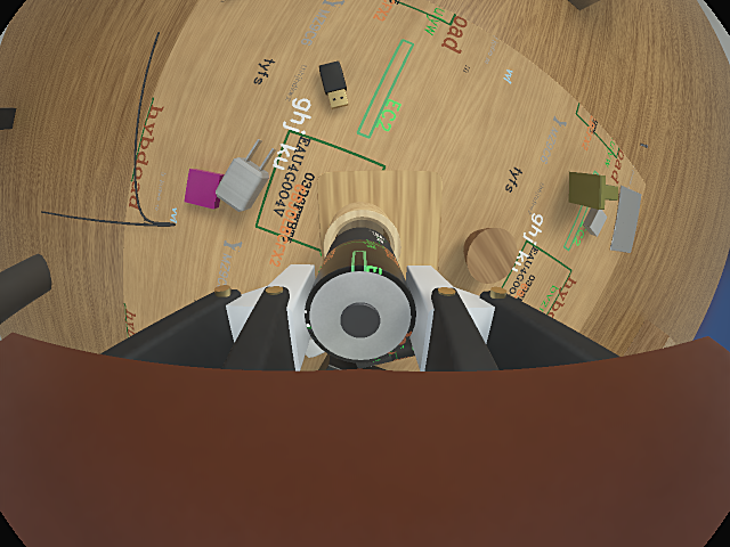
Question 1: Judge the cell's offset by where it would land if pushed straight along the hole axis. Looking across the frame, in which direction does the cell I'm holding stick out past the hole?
To the left.

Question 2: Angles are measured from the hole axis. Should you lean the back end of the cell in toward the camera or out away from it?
away

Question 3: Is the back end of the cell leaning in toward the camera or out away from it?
toward

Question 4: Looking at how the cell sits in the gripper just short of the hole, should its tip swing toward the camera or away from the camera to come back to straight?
Its tip should swing 2° toward the camera.
